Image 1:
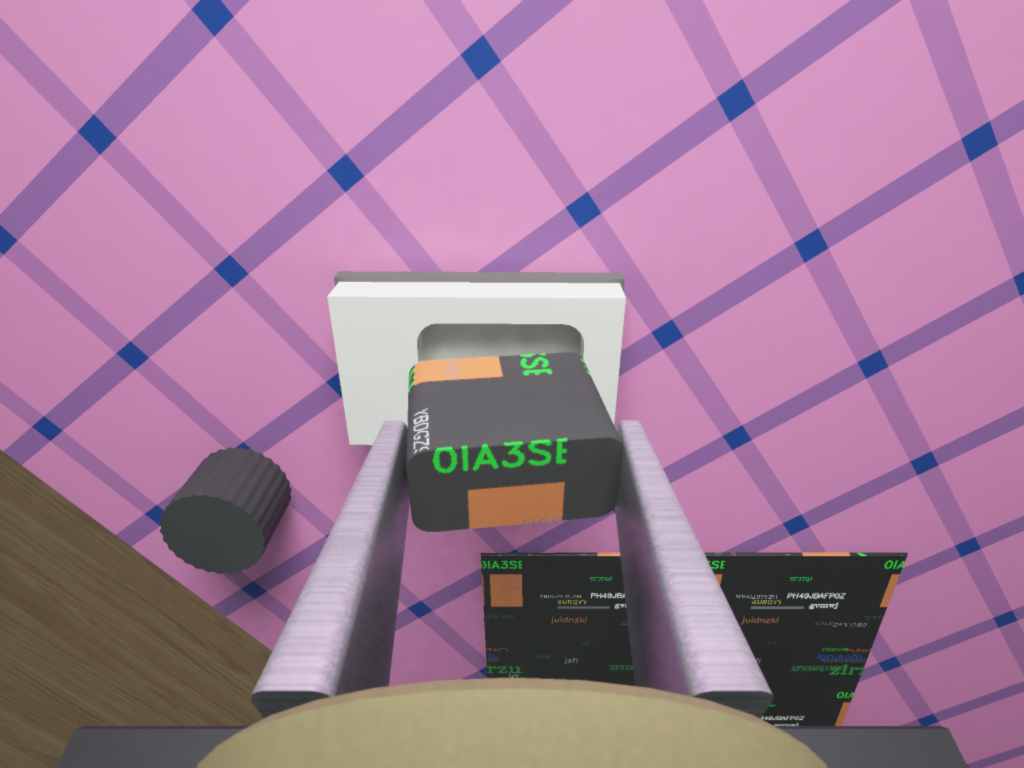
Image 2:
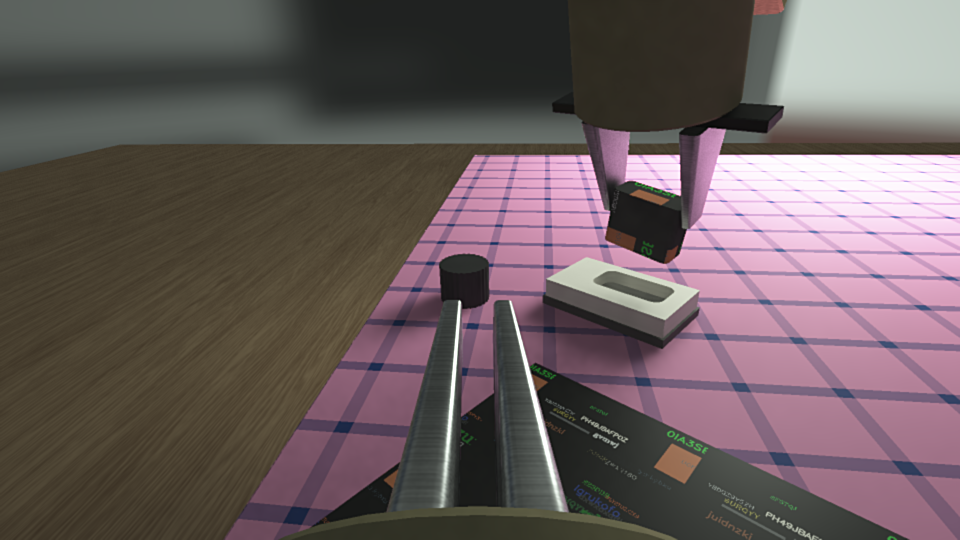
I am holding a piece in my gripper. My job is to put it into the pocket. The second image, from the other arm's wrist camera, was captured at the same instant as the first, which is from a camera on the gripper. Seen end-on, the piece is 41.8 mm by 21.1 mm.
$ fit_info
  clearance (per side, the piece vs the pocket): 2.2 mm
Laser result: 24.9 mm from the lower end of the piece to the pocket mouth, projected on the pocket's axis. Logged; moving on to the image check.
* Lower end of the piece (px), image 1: (498, 393)
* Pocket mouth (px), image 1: (500, 365)
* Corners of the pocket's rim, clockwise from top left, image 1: (415, 323), (585, 324), (580, 405), (421, 404)
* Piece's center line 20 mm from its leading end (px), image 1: (508, 444)
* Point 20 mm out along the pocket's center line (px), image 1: (498, 401)
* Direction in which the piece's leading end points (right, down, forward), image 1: [-0.13, -0.52, 0.84]
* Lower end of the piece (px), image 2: (641, 246)
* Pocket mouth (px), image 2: (632, 285)
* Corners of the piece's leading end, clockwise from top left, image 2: (602, 239), (619, 228), (681, 253), (665, 265)
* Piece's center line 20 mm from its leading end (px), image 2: (648, 216)
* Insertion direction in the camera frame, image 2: [0.02, 0.91, 0.41]
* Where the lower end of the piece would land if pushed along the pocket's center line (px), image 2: (636, 283)
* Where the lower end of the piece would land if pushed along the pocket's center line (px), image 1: (501, 350)
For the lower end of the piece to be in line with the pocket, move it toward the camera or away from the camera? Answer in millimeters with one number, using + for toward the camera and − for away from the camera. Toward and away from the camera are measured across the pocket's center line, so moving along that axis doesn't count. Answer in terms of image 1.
-4.8
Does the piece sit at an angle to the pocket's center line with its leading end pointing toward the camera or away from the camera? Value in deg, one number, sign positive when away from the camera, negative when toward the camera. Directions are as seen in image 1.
-3
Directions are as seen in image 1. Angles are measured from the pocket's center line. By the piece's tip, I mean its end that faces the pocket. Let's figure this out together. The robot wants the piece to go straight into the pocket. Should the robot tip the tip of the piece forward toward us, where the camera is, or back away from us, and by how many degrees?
Back away from us, 3 degrees.
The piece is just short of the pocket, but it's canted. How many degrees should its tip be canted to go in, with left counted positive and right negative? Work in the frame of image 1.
-9°
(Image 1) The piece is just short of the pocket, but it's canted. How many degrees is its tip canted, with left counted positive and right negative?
+9°
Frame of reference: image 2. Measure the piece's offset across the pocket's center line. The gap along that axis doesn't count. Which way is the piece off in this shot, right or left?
It's off to the right.
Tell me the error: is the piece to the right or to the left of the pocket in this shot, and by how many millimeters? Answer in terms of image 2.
To the right, 2.3 millimeters
